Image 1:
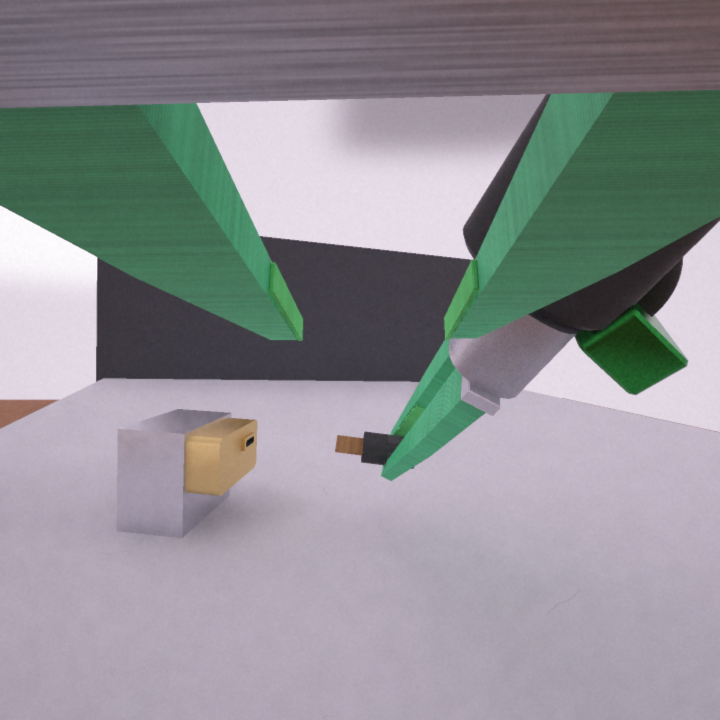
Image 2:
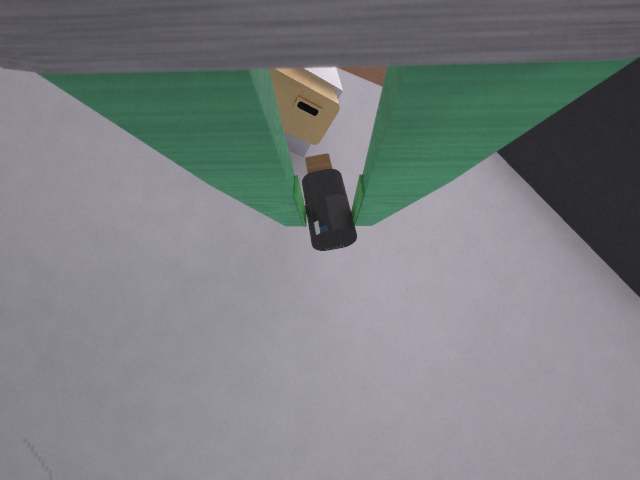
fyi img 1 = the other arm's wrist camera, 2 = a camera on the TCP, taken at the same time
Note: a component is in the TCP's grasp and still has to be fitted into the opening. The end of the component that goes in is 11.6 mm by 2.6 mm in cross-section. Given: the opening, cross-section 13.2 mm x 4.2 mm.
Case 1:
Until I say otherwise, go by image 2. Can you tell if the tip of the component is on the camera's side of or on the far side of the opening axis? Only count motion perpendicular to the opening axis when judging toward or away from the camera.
camera's side
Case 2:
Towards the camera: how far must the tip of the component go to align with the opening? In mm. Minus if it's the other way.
-2.4
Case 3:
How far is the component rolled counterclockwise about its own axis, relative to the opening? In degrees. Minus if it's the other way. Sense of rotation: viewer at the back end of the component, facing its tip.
37
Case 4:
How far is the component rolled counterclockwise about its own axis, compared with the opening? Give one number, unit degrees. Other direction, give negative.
37
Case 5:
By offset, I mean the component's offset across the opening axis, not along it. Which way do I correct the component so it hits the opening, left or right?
left
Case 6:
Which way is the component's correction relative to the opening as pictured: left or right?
Left
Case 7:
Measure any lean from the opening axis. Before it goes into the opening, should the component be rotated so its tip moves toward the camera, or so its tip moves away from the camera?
It should be rotated so its tip moves away from the camera.
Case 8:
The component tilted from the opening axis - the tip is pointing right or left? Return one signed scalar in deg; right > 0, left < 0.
-3
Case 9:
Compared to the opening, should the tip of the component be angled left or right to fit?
Right.
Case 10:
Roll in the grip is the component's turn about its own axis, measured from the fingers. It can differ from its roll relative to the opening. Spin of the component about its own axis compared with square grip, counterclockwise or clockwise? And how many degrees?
counterclockwise, 4°
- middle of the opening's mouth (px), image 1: (250,441)
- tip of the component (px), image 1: (336,443)
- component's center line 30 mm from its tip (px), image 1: (386,449)
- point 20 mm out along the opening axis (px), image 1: (282,444)
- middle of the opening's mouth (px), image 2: (307,108)
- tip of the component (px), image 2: (317,157)
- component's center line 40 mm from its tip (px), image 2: (331,226)
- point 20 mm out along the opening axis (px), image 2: (309,126)
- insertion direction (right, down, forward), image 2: [-0.08, -0.77, 0.63]
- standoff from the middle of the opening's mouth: 52.5 mm
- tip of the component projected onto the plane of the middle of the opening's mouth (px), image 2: (310,104)
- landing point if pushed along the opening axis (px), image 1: (250,436)
